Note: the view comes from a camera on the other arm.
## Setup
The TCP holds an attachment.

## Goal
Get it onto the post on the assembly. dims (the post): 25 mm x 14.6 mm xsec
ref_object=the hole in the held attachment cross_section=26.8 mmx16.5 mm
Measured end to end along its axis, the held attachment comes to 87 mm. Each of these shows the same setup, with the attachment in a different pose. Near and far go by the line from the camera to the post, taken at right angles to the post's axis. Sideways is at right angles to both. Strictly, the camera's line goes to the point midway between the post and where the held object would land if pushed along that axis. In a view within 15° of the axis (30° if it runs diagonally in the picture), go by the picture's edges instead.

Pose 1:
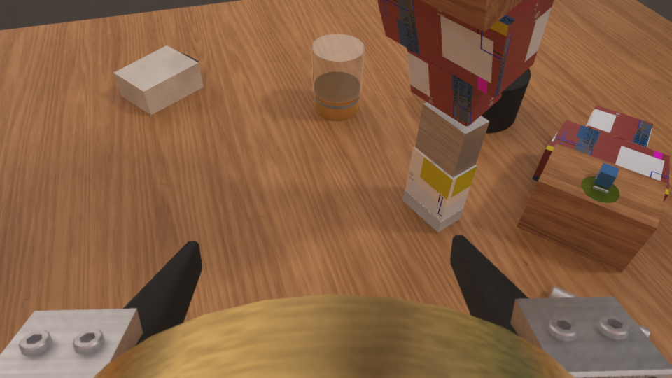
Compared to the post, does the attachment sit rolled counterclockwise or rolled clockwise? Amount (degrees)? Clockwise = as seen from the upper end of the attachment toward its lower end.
4° counterclockwise
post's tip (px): x=455, y=112
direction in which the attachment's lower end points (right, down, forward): [0.20, 0.54, 0.82]
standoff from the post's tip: 1.20 cm

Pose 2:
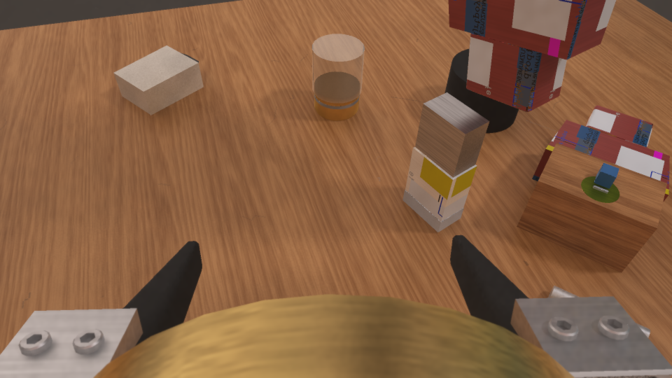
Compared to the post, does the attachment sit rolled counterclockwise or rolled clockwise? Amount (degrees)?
0°
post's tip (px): x=455, y=112
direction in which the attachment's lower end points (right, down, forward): [0.08, 0.81, 0.59]
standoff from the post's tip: 1.30 cm

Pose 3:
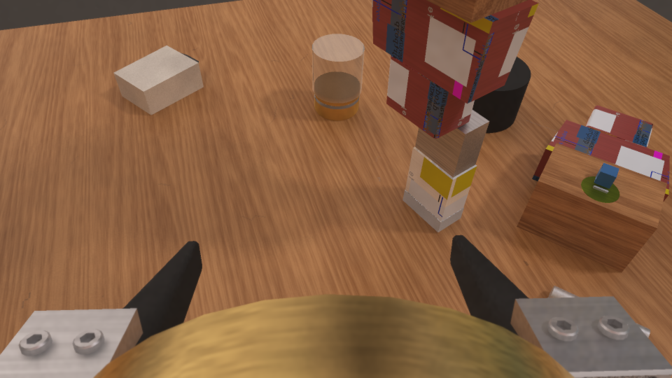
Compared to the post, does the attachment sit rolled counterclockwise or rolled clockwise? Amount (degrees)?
0°
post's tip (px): x=455, y=112
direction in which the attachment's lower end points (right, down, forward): [-0.01, 0.70, 0.71]
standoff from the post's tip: 0.06 cm

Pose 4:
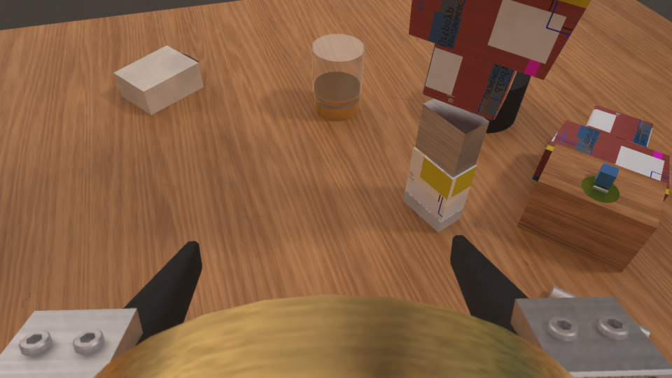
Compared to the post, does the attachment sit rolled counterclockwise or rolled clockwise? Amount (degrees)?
25° counterclockwise
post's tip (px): x=455, y=112
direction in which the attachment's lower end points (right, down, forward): [-0.08, 0.68, 0.73]
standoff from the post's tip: 0.86 cm

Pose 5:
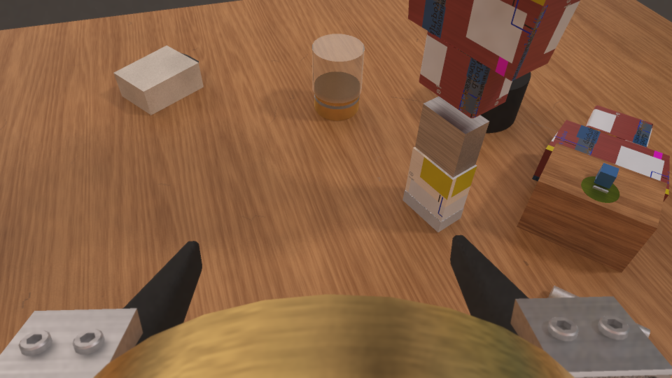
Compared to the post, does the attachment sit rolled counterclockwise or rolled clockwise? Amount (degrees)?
0°
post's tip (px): x=455, y=112
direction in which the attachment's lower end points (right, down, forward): [-0.02, 0.69, 0.73]
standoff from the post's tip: 1.07 cm

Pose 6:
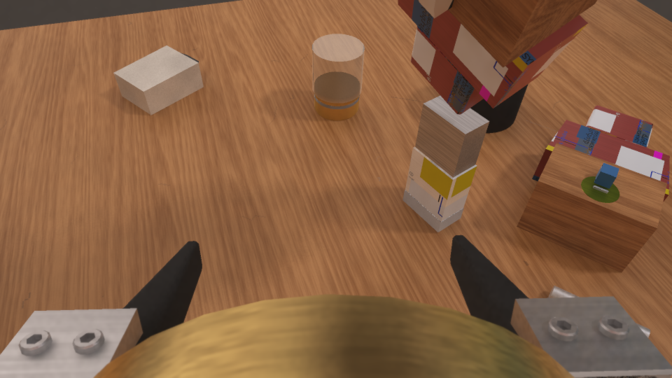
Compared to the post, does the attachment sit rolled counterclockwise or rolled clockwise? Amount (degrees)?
1° clockwise
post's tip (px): x=455, y=112
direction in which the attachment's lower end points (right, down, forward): [0.05, 0.29, 0.96]
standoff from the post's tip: 1.91 cm
